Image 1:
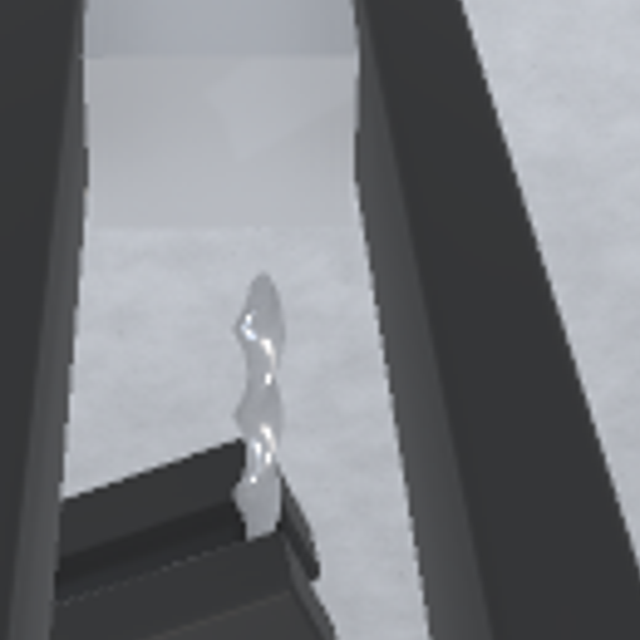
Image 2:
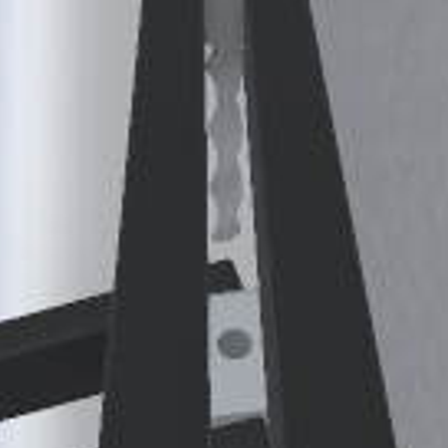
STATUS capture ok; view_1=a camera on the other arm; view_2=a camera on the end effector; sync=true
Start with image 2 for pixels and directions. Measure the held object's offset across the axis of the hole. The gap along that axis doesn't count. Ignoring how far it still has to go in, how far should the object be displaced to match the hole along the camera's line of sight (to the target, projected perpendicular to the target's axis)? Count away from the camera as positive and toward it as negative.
-3.1 mm

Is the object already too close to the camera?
No

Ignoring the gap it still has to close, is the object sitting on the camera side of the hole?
No

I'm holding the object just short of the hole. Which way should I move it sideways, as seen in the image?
Right.
